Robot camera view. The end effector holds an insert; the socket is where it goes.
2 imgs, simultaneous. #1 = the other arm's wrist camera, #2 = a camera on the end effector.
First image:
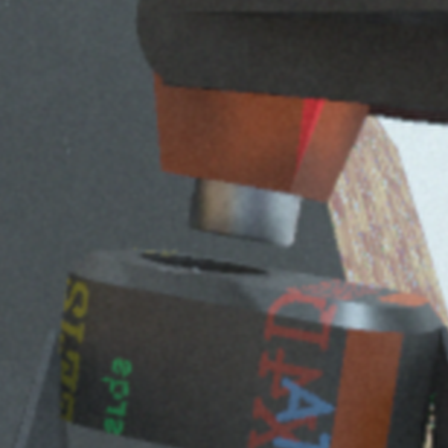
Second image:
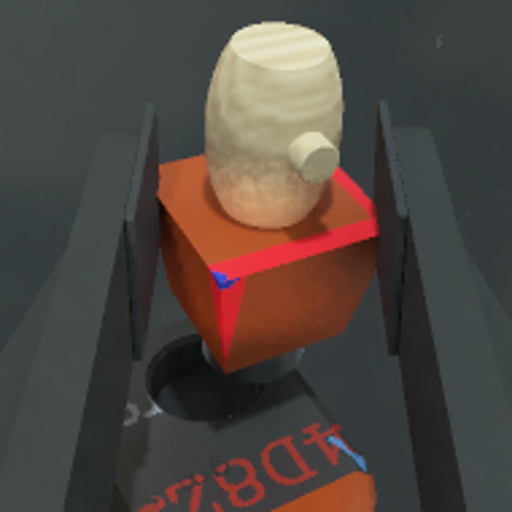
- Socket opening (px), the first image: [204, 264]
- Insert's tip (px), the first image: [239, 236]
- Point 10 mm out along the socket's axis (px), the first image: [217, 169]
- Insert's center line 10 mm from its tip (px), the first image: [255, 146]
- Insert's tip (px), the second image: [252, 348]
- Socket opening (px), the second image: [206, 375]
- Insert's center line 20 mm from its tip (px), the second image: [265, 206]
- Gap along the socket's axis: 3.1 mm
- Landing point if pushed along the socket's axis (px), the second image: [251, 368]
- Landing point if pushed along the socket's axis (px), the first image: [235, 264]

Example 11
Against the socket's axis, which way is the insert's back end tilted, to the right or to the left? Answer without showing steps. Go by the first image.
Right

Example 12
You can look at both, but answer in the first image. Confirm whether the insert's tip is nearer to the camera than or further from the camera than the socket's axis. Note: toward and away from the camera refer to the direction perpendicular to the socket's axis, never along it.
Further

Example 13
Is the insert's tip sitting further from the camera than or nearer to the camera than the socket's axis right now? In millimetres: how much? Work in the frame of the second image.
0.8 mm further
